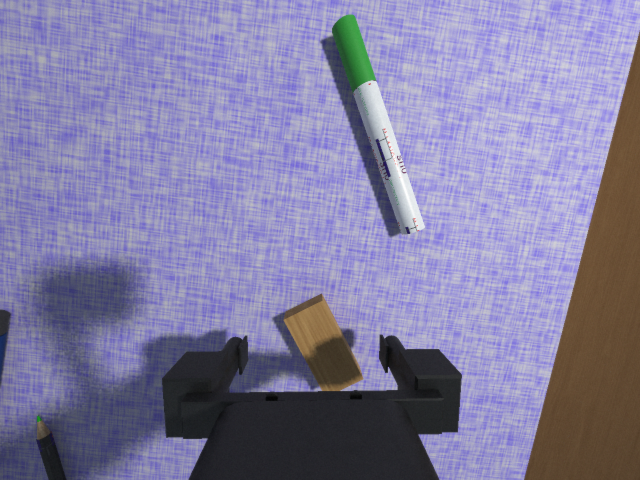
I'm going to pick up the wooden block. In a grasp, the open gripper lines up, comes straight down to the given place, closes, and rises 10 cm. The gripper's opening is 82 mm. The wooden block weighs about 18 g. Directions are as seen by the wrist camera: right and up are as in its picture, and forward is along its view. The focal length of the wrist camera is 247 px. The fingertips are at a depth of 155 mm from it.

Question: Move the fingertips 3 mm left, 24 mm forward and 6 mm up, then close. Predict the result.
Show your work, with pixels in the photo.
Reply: Open fingertips: (253, 325) and (367, 324)
Their height above the table: 8 mm
Way in: clear.
The fingers overlap it by 7 mm from their tips.
Width at the pads: 41 mm
Once gripped, the pads press on it head-on.
Weight: about 18 g
Center of mass: (323, 344), 17 mm horizontally from the middle of where it's gripped
The pads can hold that.
Answer: It's held firmly, and lifts cleanly.

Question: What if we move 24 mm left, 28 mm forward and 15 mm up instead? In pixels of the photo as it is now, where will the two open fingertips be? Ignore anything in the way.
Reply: (226, 310) and (337, 309)

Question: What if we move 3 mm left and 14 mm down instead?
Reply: (243, 370) and (374, 368)
